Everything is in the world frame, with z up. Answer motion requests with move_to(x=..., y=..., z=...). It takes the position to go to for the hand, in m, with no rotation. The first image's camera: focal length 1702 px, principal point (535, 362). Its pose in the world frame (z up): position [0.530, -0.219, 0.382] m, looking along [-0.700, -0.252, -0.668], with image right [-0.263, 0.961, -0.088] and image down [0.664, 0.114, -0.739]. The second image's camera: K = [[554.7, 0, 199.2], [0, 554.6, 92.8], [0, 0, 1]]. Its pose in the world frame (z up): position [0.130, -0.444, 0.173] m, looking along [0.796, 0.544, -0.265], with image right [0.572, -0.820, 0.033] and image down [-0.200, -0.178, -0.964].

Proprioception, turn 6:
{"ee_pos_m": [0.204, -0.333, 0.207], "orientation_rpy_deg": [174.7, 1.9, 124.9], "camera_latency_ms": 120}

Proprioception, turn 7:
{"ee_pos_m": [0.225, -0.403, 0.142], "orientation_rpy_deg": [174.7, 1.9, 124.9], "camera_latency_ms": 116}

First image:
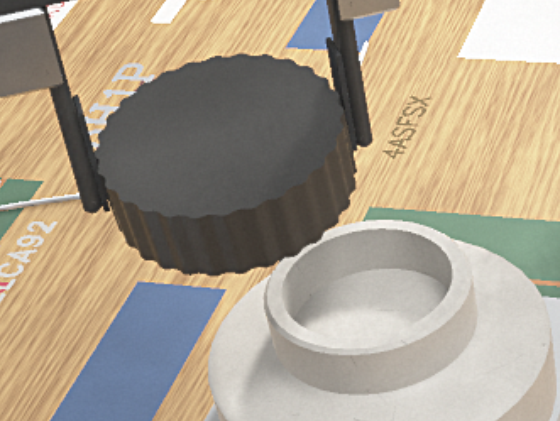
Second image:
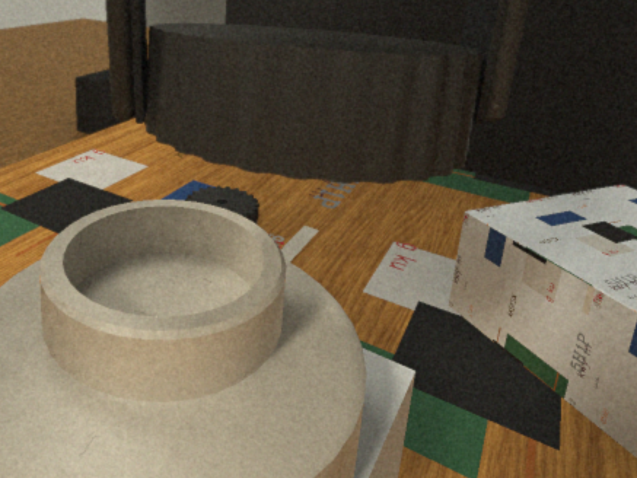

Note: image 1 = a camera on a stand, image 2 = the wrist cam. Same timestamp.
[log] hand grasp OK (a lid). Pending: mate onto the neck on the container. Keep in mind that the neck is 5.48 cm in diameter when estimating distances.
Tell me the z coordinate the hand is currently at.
0.142 m

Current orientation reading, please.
[174.7, 1.9, 124.9]

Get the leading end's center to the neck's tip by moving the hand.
move_to(x=0.217, y=-0.377, z=0.109)
